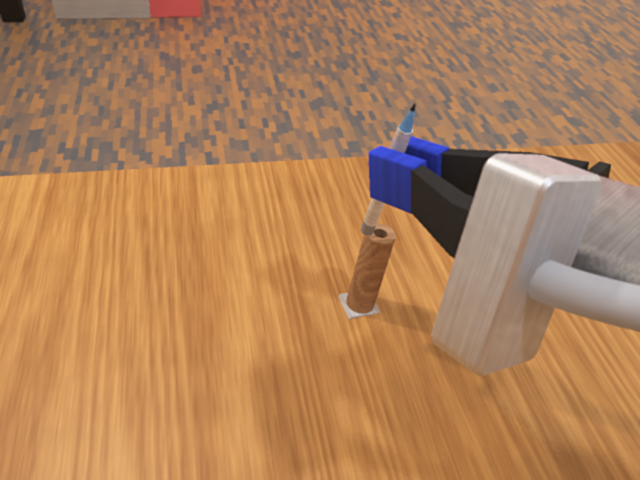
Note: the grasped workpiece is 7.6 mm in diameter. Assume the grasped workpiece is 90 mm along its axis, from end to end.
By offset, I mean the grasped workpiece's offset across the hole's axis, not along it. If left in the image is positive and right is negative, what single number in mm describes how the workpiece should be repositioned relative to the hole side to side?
-8.1 mm
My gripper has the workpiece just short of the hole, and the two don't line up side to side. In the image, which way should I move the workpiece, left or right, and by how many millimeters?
Right, 8.1 mm
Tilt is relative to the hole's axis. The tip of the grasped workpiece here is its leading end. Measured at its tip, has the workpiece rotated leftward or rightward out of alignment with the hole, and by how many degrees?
Leftward, 4°
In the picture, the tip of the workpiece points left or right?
left
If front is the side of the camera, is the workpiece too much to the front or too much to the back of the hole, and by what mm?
Too much to the front, 19.0 mm.
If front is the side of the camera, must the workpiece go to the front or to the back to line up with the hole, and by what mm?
To the back, 19.0 mm.
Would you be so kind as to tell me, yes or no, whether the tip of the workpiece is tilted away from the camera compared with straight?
Yes
